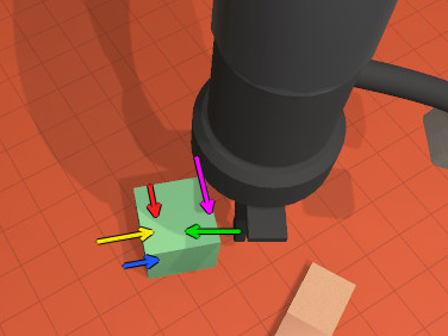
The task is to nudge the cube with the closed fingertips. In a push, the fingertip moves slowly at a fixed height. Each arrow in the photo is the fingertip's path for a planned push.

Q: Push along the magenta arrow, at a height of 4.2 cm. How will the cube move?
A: It slides, and turns clockwise by about 35° (seen from above).
